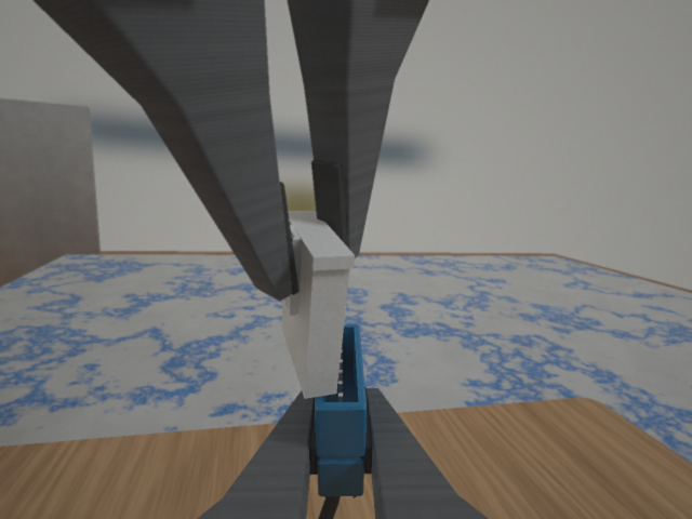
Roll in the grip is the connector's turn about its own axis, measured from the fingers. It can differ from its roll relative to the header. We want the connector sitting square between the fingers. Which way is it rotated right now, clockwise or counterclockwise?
Right now it's rotated clockwise, by 29°.

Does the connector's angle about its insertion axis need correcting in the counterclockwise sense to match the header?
No.

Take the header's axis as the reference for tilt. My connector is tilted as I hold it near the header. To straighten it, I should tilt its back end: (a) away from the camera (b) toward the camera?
b

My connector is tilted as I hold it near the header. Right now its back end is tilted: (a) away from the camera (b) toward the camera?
a

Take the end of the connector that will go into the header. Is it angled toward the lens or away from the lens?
Toward the lens

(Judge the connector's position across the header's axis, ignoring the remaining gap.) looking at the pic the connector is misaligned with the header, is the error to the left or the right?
to the left

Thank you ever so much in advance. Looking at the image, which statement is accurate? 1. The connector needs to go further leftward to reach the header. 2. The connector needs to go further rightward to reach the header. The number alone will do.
2

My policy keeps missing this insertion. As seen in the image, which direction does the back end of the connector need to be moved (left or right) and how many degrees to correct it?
Left, 5 degrees

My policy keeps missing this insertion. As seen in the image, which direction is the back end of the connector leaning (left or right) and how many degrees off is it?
Right, 5 degrees
